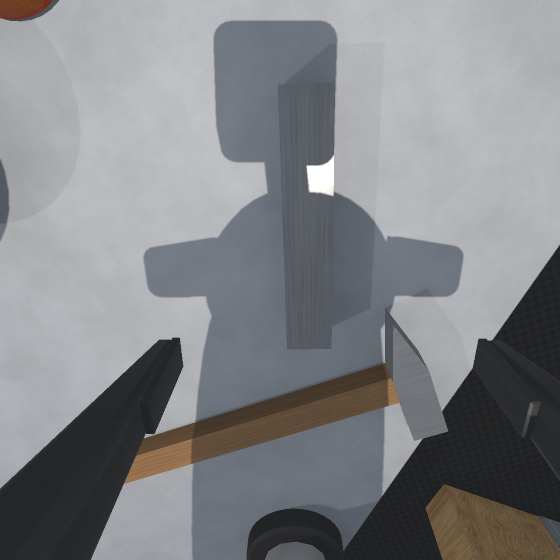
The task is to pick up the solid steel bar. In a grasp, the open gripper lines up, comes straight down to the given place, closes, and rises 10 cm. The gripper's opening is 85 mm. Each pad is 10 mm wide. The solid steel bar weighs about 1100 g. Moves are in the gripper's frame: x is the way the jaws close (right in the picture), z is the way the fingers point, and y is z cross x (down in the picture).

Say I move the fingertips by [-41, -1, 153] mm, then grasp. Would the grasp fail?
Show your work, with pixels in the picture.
Open fingertips: [177, 221] and [310, 220]
Their height above the table: 13 mm
Way in: a finger hits the solid steel bar at [315, 219].
Answer: Yes.
